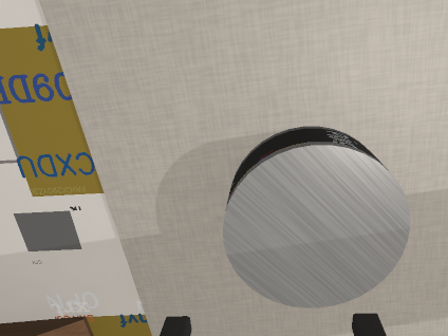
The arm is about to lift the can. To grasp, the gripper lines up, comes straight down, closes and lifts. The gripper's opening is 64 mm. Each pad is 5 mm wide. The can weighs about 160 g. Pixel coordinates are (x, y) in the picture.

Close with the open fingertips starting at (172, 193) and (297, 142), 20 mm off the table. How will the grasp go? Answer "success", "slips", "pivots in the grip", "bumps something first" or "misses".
bumps something first
